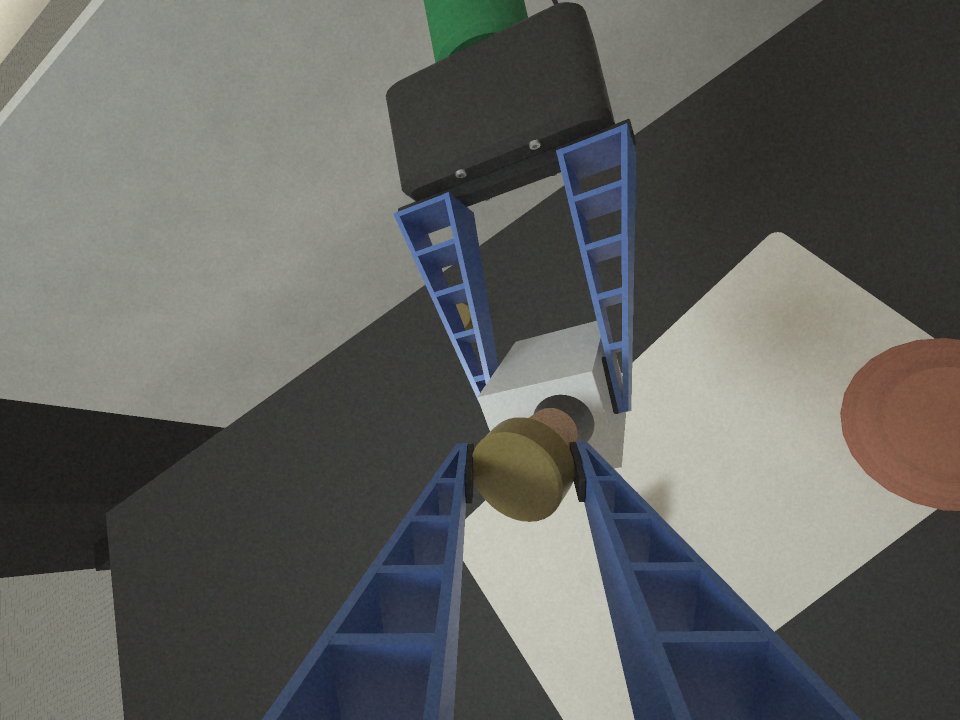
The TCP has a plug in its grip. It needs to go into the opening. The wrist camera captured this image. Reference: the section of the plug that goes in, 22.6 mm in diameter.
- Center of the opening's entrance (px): (563, 422)
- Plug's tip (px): (554, 430)
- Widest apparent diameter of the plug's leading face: 50 px
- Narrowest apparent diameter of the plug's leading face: 40 px
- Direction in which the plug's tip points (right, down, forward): [0.47, -0.33, 0.82]
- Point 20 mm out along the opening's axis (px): (554, 449)
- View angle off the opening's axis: 28°
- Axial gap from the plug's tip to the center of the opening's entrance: 5 mm
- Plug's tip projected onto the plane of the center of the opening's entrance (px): (556, 424)

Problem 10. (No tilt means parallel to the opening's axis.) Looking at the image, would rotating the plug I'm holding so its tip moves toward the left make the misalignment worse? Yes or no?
No

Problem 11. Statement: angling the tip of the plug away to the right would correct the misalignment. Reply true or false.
false

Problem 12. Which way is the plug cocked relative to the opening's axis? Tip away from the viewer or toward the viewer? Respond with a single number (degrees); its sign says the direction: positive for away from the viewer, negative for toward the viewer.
-3

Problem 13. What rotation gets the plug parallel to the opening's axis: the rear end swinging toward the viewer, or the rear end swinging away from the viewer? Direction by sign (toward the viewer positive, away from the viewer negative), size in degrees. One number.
3

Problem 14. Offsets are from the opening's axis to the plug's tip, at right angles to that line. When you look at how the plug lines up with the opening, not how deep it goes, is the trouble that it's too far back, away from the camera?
Yes

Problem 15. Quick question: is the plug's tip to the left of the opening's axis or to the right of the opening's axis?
Left

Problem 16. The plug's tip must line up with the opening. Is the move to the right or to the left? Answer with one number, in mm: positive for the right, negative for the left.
2
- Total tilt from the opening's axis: 12°
